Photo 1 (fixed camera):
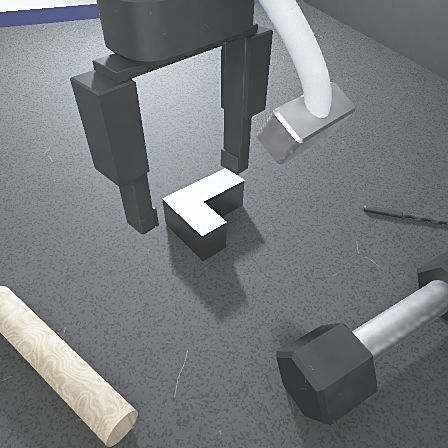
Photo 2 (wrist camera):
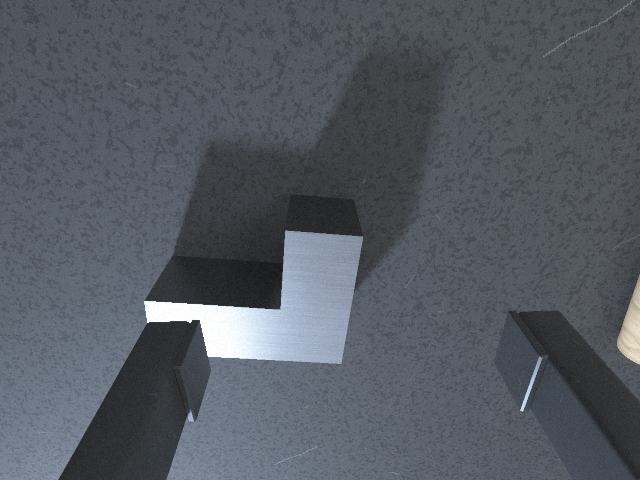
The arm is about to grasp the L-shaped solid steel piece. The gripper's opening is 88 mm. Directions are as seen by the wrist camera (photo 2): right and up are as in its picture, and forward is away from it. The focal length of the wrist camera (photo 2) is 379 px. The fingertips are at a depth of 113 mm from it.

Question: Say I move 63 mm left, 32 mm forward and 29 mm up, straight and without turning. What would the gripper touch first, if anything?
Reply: The L-shaped solid steel piece

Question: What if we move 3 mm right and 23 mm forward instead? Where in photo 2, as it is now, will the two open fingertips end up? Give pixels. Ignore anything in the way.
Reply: [234, 327] and [479, 321]
